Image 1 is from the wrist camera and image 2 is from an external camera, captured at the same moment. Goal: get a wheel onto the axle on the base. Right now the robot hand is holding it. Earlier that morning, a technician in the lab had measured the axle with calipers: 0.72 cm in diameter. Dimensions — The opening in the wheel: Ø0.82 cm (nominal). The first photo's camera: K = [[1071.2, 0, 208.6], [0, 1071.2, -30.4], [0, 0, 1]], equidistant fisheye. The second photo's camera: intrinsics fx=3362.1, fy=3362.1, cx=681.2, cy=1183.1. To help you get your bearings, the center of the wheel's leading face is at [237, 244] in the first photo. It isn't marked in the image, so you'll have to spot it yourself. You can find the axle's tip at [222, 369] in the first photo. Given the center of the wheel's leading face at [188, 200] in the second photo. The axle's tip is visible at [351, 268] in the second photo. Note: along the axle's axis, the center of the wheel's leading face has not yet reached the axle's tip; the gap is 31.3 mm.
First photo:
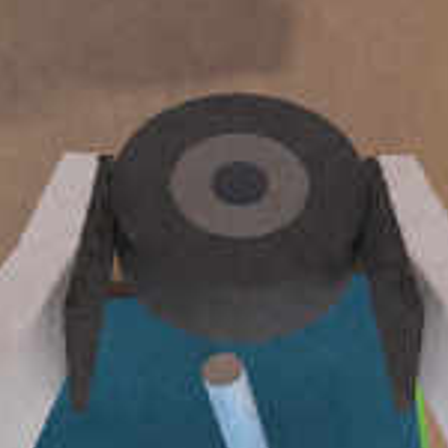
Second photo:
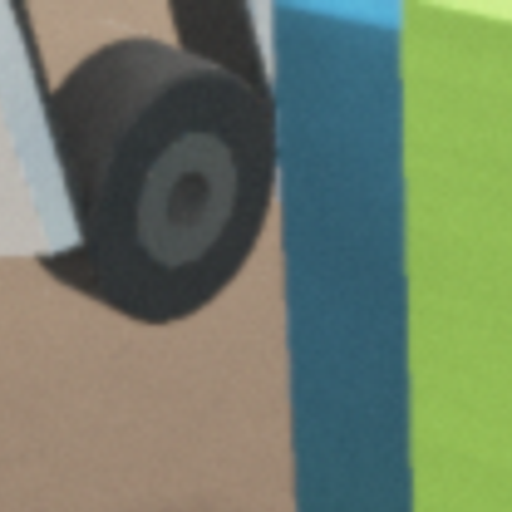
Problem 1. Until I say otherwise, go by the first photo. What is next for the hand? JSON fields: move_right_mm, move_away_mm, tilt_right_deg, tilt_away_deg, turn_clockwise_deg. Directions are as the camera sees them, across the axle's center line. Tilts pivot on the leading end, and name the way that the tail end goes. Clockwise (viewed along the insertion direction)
{"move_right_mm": -7.8, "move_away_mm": 1.7, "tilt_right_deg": -10, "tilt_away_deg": 7, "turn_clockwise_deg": 0}
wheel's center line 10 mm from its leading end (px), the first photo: [239, 201]
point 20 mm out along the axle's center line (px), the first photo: [199, 297]
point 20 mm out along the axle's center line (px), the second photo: [224, 236]
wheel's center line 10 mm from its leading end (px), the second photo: [136, 175]
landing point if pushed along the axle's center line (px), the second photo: [383, 248]
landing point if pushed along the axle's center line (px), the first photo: [269, 365]
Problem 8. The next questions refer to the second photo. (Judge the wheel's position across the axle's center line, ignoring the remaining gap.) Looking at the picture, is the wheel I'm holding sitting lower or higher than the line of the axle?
higher
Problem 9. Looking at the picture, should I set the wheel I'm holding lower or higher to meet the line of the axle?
lower
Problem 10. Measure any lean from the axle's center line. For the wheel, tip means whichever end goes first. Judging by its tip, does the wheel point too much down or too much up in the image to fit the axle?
down
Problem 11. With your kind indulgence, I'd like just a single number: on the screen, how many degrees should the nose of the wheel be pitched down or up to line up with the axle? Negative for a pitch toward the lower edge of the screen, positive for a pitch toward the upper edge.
+9.1°
